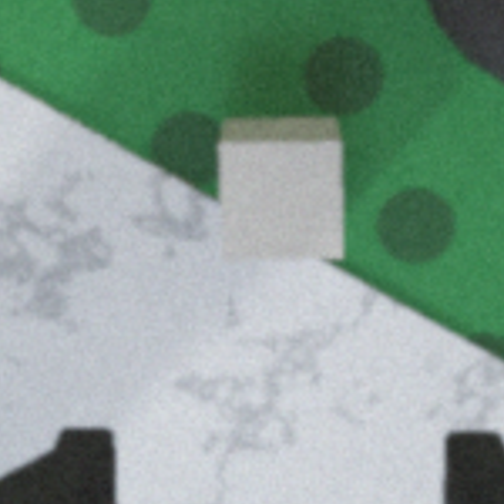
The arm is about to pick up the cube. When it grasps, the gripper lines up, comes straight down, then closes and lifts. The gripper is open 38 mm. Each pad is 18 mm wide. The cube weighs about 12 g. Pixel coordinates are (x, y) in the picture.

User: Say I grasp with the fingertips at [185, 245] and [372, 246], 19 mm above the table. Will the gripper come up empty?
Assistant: No.
